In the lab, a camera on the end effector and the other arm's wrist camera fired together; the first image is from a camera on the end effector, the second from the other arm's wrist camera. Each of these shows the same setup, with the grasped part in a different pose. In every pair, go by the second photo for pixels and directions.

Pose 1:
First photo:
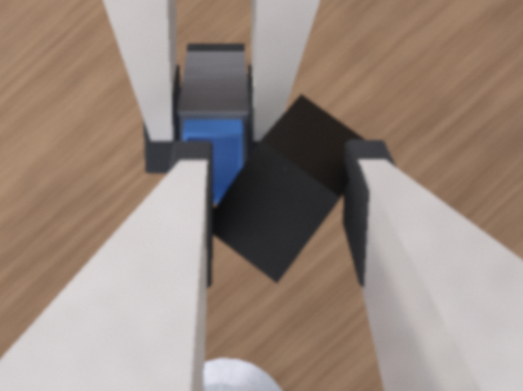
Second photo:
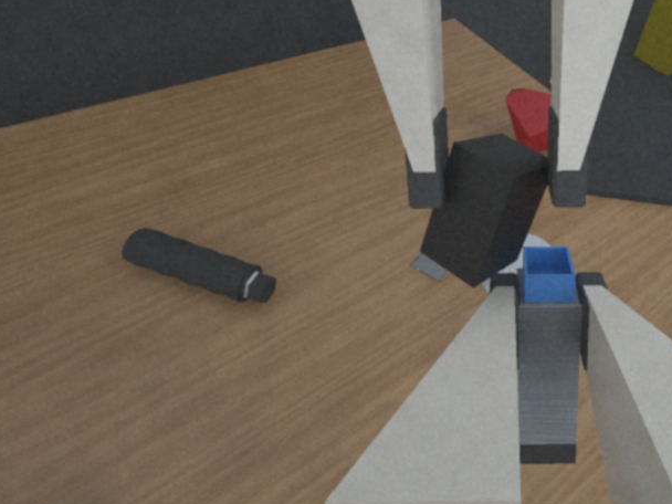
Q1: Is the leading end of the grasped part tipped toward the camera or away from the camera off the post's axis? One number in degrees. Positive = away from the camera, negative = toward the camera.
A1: 4
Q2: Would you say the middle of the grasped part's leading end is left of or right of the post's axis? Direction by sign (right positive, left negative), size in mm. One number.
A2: -22

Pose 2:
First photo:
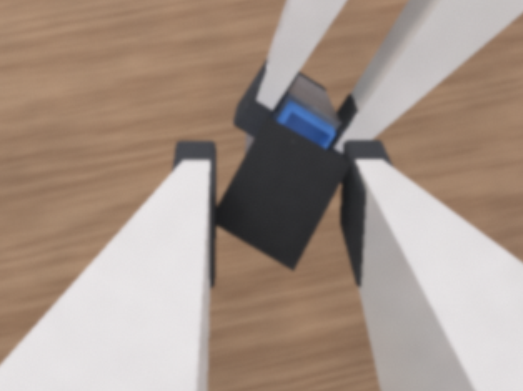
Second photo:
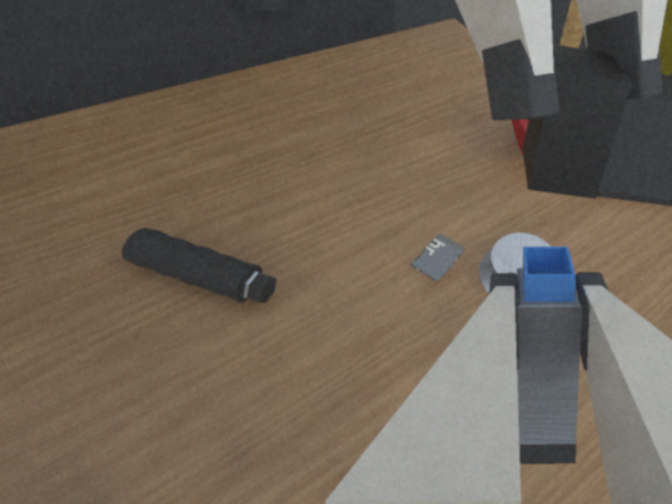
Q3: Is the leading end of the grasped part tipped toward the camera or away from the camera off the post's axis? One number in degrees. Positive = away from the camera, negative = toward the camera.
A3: 11
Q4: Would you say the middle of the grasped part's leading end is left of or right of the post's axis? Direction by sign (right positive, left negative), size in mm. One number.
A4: 2

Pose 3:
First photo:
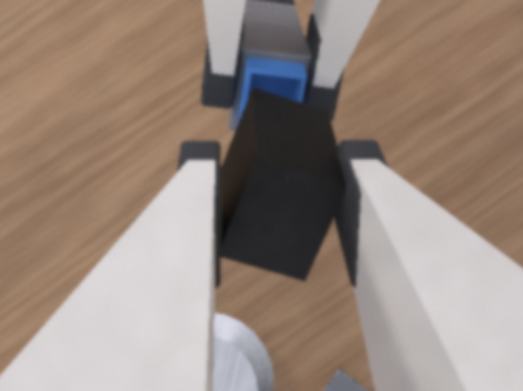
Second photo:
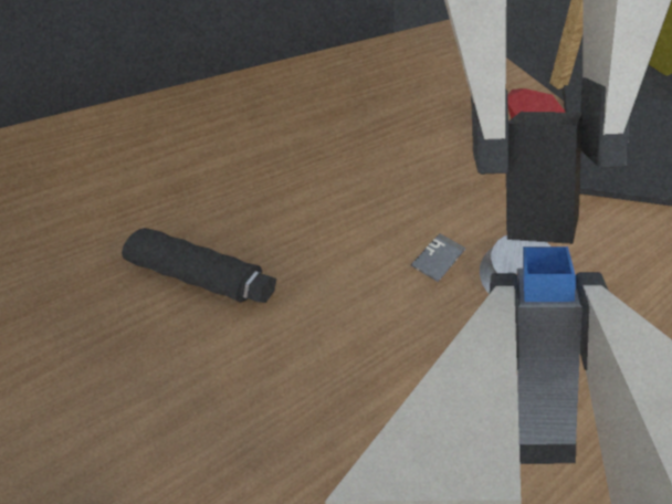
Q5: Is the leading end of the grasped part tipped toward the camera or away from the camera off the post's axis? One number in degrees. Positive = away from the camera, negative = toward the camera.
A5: -3
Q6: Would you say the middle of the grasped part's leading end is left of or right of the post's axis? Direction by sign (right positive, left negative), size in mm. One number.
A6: -1

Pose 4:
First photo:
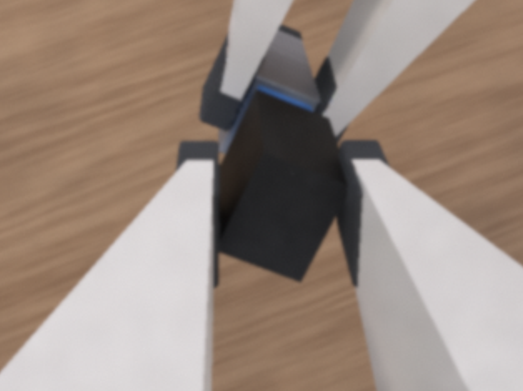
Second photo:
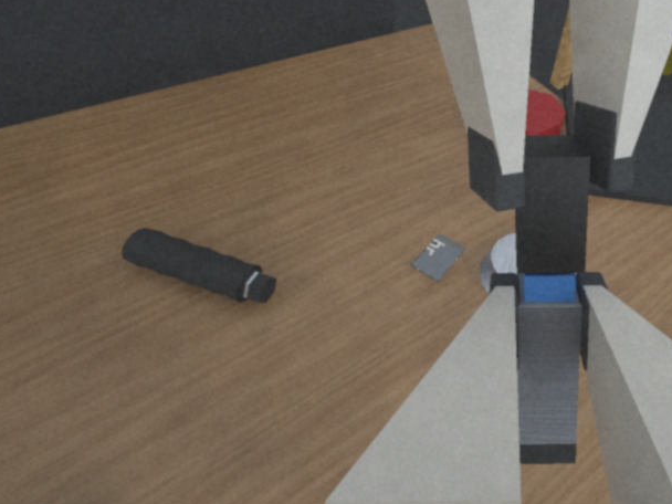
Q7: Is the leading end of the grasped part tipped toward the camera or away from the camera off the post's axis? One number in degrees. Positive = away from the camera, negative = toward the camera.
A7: 0
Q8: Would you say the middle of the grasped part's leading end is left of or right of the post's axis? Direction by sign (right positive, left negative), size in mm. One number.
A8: 0

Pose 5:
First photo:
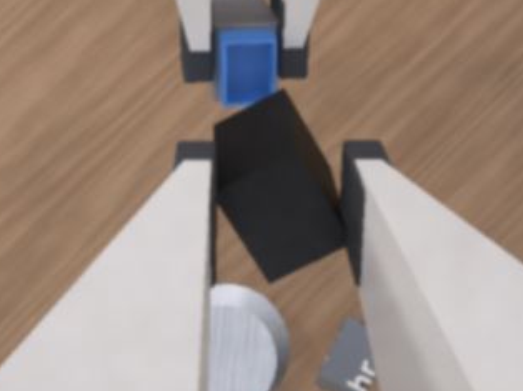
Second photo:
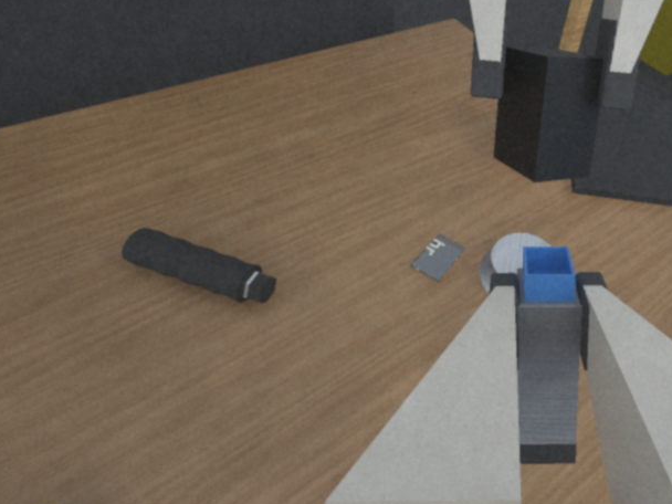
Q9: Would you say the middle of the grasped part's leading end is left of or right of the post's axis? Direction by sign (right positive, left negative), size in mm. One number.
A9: -3

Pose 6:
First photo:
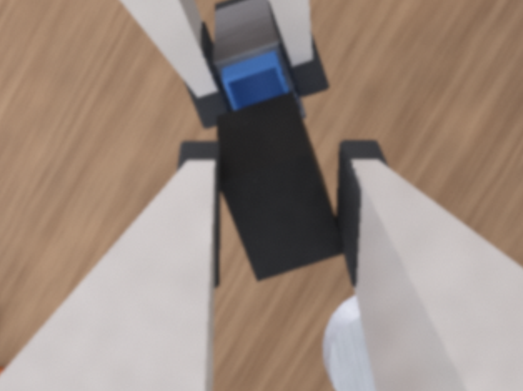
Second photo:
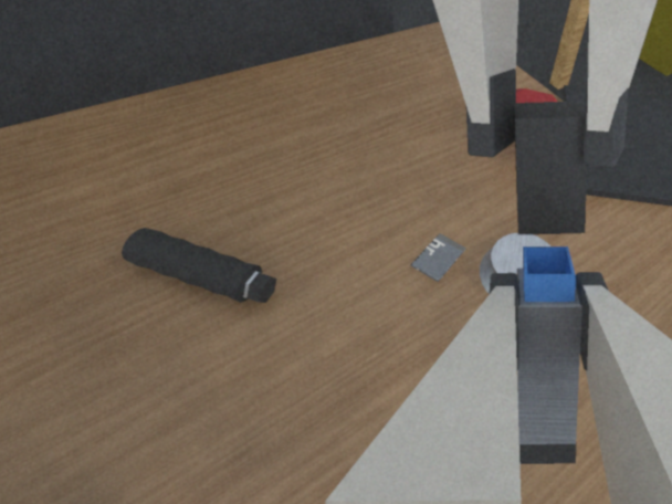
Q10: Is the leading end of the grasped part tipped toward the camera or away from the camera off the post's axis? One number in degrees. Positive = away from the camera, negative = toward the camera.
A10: 0
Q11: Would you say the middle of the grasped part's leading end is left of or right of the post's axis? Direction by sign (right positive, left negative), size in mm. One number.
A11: 0
